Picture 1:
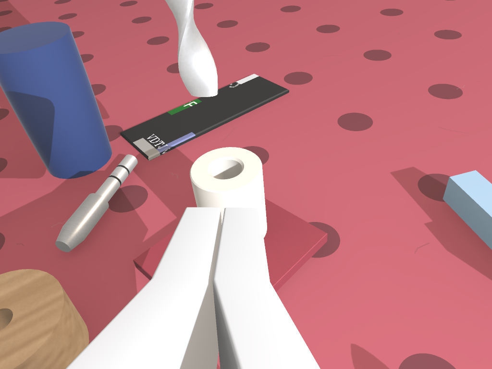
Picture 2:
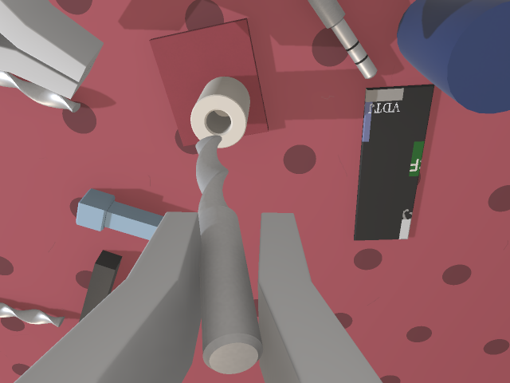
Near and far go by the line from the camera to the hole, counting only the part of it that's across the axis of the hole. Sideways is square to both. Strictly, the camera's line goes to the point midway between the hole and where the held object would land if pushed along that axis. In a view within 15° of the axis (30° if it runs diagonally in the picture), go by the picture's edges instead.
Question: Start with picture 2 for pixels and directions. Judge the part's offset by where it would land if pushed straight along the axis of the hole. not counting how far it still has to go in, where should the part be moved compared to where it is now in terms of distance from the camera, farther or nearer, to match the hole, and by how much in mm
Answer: farther, 3.0 mm

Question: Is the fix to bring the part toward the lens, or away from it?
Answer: Away from the lens, 3.0 mm.

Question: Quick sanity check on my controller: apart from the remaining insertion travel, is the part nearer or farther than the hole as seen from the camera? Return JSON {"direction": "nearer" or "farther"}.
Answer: {"direction": "nearer"}

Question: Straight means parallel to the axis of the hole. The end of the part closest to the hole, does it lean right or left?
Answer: It leans left.

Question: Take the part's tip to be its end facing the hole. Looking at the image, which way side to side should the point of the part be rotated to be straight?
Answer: Right
